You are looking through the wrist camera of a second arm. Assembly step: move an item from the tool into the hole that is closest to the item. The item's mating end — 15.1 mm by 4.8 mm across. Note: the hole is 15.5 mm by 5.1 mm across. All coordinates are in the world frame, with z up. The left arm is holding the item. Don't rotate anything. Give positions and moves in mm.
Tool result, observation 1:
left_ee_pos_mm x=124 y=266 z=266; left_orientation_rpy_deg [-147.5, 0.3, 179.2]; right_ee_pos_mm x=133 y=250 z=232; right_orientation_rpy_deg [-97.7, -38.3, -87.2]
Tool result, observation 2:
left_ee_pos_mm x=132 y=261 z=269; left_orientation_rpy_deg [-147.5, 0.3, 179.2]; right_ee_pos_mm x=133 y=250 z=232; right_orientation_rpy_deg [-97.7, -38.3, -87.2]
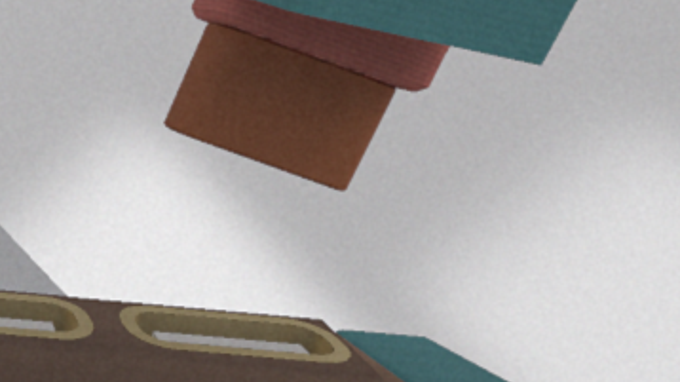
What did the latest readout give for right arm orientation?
[-97.7, -38.3, -87.2]

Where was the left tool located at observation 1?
x=124 y=266 z=266

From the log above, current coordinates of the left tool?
x=132 y=261 z=269
